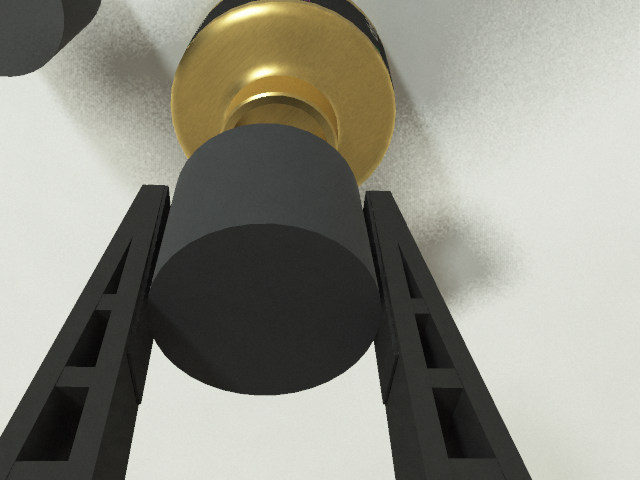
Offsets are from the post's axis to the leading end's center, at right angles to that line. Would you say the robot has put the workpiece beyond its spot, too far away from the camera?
No
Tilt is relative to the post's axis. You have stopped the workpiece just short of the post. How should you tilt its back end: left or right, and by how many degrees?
Left, 4°
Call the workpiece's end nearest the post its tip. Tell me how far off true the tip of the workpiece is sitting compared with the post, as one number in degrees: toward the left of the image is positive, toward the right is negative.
4°
